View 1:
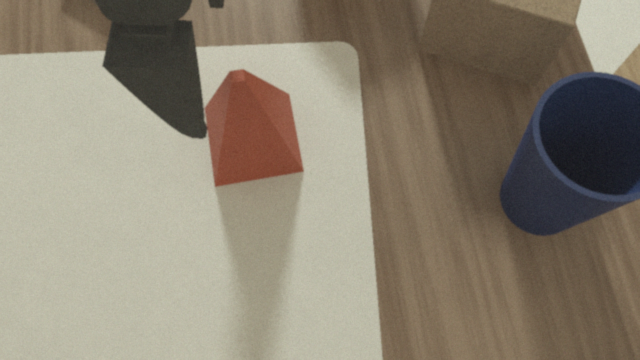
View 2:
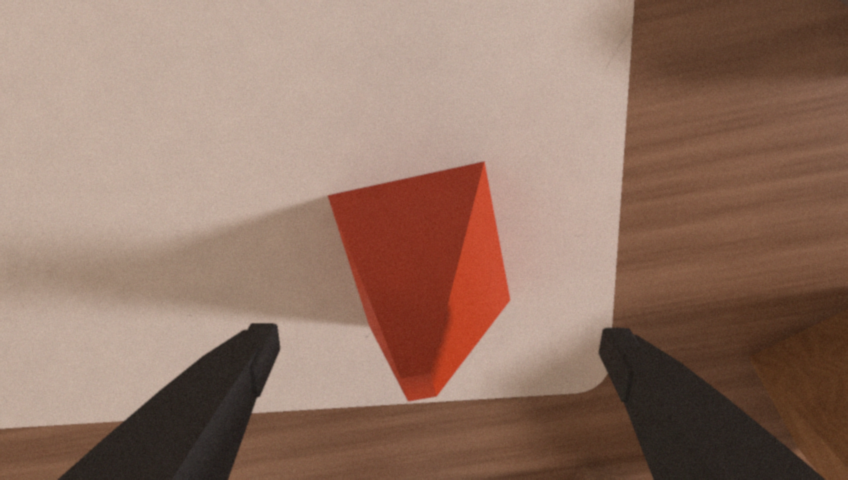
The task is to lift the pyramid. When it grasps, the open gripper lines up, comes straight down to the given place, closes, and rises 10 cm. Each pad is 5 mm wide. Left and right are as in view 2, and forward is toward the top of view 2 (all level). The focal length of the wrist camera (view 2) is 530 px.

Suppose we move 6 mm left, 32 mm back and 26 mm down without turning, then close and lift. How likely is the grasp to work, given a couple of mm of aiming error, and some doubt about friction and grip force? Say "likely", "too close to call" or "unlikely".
unlikely
